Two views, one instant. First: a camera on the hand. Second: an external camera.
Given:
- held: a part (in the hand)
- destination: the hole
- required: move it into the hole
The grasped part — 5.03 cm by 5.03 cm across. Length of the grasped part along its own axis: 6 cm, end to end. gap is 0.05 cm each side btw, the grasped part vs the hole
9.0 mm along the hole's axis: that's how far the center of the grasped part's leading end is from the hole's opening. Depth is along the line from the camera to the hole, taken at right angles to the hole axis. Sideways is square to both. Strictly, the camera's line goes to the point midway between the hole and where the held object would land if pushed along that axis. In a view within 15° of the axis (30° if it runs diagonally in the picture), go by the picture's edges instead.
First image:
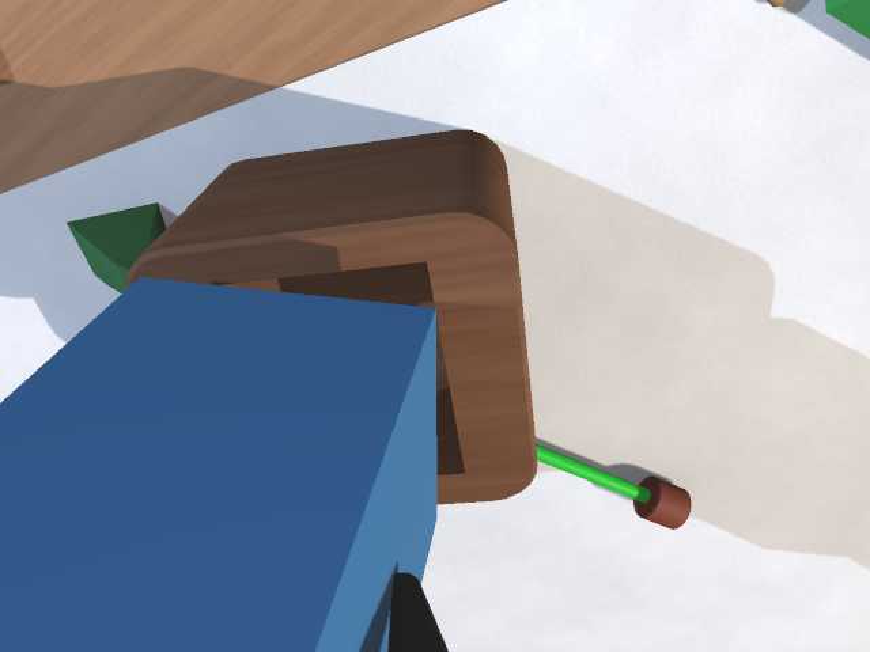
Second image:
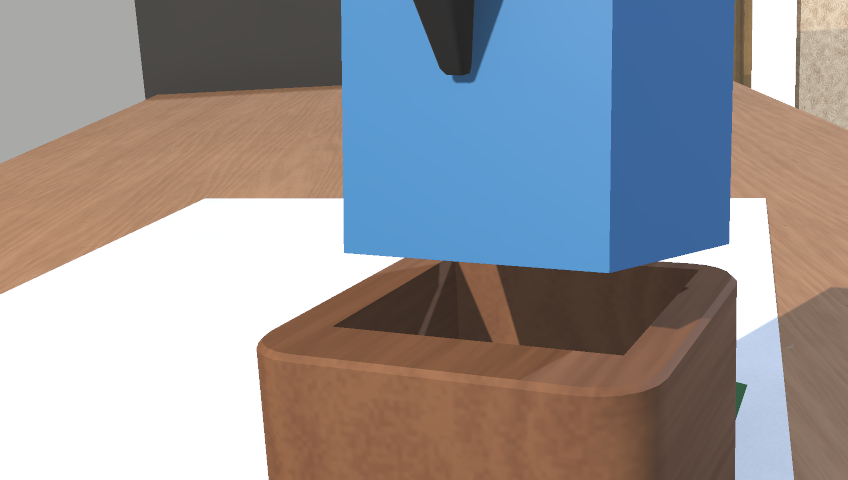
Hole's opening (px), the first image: [319, 390]
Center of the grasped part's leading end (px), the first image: [302, 408]
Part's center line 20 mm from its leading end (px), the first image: [256, 492]
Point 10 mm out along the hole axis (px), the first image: [308, 424]
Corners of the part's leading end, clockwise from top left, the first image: [140, 277], [436, 308], [437, 517], [204, 481]
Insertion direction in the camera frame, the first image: [0.05, -0.55, 0.84]
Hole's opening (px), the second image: [525, 296]
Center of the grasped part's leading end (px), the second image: [542, 248]
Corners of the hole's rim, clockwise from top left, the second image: [332, 326], [454, 253], [699, 269], [623, 355]
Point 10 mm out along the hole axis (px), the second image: [523, 242]
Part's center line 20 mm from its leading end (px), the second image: [543, 135]
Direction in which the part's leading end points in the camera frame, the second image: [0.00, 0.99, 0.10]
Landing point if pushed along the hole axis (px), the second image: [543, 296]
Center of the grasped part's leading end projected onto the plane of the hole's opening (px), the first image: [312, 378]
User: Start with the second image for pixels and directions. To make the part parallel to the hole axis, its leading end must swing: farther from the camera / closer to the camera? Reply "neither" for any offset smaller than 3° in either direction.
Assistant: Farther
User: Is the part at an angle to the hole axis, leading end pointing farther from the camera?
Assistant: No
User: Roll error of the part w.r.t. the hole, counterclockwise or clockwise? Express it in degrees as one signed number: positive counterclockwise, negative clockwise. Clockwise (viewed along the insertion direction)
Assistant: -9
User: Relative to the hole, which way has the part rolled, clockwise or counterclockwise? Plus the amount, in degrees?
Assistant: 9° clockwise
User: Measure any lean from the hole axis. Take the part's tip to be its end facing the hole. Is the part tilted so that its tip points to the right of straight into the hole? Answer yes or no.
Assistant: no
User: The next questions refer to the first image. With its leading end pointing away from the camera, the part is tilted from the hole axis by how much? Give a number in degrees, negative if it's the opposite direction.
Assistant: -5
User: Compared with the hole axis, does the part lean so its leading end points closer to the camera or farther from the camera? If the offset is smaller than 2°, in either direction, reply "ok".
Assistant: Closer
